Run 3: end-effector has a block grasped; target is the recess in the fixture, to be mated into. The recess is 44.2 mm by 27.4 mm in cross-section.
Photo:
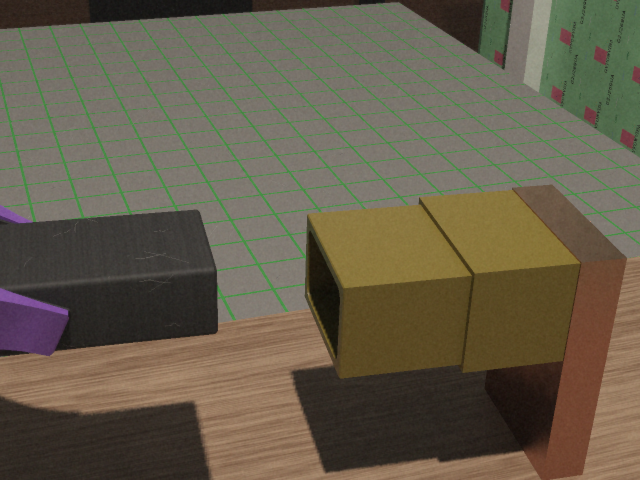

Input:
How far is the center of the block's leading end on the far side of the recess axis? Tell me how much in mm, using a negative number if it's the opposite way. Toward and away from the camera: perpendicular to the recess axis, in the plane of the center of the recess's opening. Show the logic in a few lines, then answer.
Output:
Tip at (208, 269), recess at (322, 292)
Gap along the axis ≈ 39.5 mm
Pushed straight in, it lands at (332, 258)
Its miss has a component of 13.1 px nearer to the camera
Scale that way ≈ 0.68 px/mm
Offset = 13.1 / 0.68 = 19.3 mm
=> -19.3
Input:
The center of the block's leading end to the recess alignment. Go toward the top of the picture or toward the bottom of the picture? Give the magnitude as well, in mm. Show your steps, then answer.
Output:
Tip at (208, 269), recess at (322, 292)
Gap along the axis ≈ 39.5 mm
Pushed straight in, it lands at (332, 258)
Its miss has a component of 33.6 px toward the top of the picture
Scale that way ≈ 3.06 px/mm
Offset = 33.6 / 3.06 = 11.0 mm
=> 11.0 mm down
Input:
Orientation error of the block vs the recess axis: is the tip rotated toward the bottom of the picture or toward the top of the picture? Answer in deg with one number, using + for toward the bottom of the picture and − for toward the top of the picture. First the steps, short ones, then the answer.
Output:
Tip at (208, 269)
50 mm back along its center line: (41, 284)
If it were straight, that would be at (41, 284)
The difference has a component of 0.2 px toward the bottom of the picture
At about 3.35 px/mm, that's 0.2 / 3.35 = 0.1 mm
Its back end leans asin(0.1 / 50) = 0° that way
=> 0
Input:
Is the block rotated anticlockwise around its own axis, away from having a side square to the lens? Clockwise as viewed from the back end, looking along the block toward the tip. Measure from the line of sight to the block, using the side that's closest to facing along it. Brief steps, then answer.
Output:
Across its tip, its midline runs from (207, 238) to (209, 298)
Square to the camera, that would run from (205, 234) to (211, 303)
So it's rolled about 30° clockwise
=> no
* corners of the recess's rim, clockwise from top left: (308, 226), (340, 291), (336, 364), (306, 293)
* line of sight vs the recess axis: 77°
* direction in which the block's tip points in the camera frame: [0.97, -0.08, 0.22]
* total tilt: 0°
